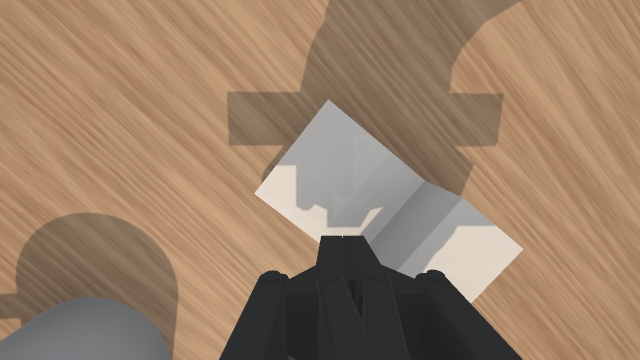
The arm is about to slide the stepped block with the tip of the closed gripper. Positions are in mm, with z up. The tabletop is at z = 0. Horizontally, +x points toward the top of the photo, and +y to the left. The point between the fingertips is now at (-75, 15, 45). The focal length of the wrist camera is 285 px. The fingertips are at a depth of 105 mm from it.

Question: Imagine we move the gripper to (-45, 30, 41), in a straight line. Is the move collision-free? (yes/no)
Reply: yes

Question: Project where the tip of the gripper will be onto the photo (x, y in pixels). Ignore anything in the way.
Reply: (302, 180)
